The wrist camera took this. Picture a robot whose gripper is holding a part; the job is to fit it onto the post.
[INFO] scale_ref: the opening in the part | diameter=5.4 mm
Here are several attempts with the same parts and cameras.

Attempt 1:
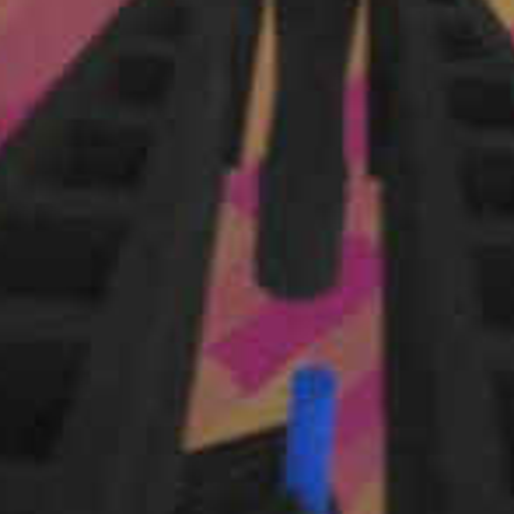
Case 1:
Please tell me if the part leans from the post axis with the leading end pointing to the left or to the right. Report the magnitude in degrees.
0 deg
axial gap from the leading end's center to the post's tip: 12.0 mm

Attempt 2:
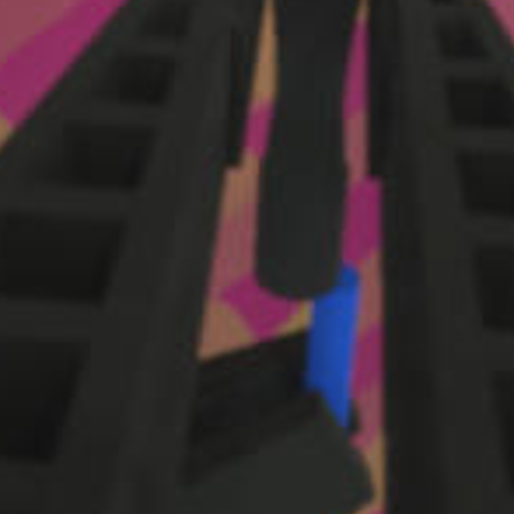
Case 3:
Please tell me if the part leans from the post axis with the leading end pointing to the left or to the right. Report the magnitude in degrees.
0 deg
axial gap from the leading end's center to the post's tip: 0.2 mm

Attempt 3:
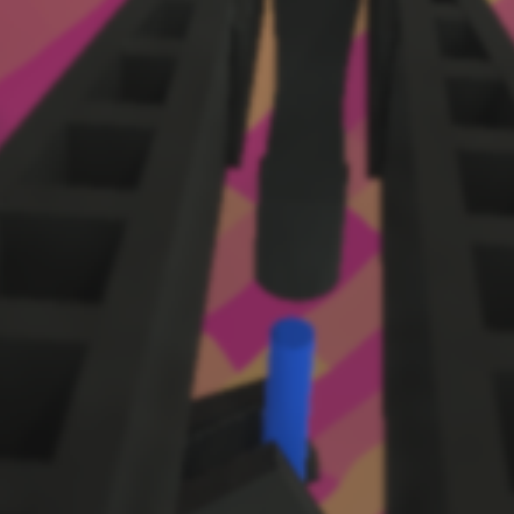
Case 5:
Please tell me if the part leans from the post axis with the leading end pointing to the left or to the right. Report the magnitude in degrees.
0 deg
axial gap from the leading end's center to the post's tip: 8.1 mm

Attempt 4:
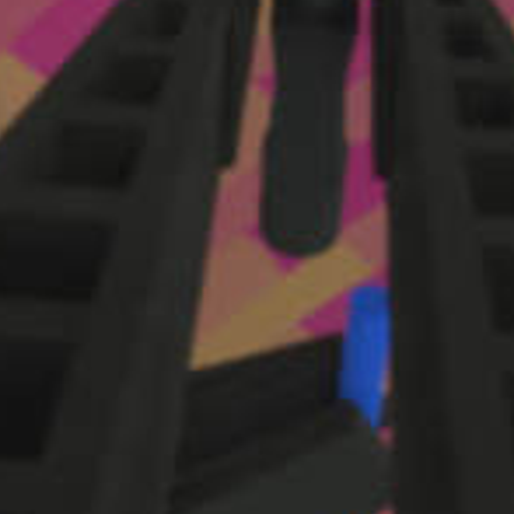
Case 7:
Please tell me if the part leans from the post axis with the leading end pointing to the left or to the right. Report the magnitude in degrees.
0 deg
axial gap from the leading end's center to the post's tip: 4.8 mm

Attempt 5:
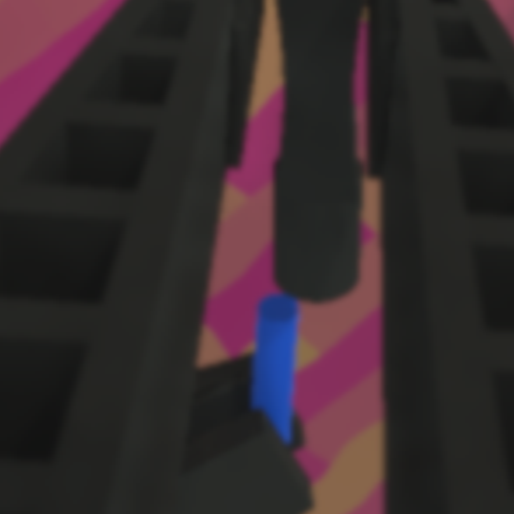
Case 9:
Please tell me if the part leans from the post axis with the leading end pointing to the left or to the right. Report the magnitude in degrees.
right, 3 deg
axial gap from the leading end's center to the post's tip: 13.6 mm

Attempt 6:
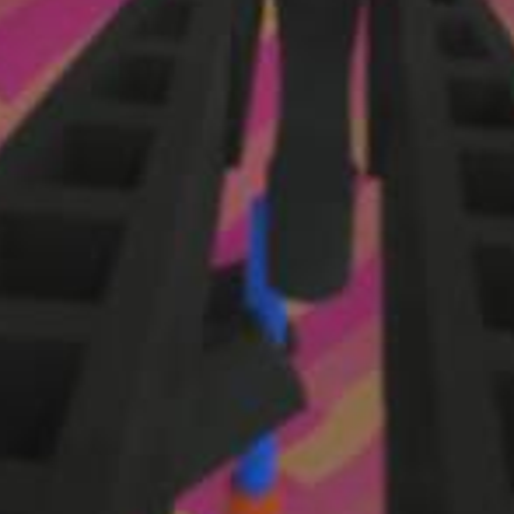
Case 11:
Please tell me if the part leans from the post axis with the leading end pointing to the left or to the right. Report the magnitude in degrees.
right, 2 deg
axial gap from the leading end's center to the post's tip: 2.9 mm

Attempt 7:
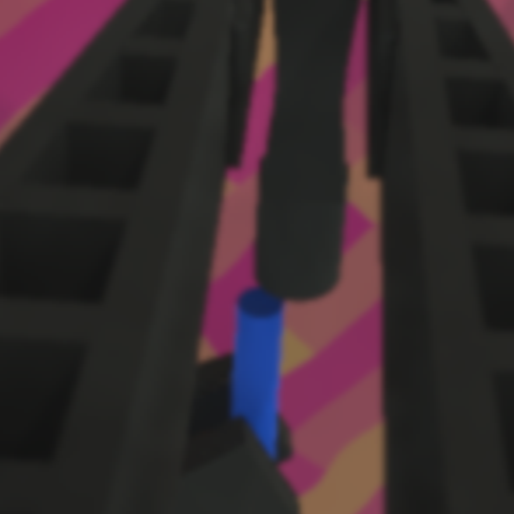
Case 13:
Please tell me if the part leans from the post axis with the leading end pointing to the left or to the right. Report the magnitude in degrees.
0 deg
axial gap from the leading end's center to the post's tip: 0.8 mm

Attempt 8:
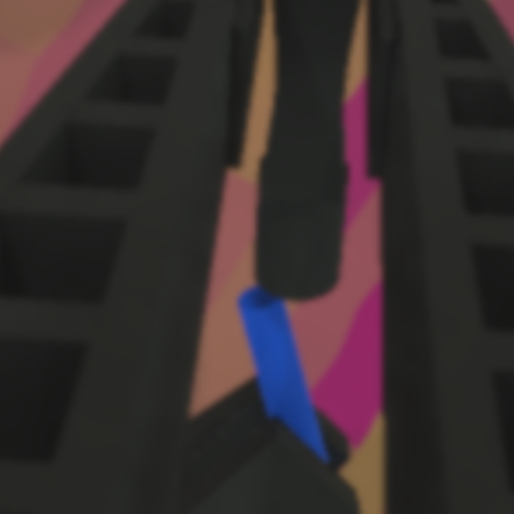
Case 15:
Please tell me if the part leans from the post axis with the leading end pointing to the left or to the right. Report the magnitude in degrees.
left, 15 deg
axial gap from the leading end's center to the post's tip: 2.4 mm
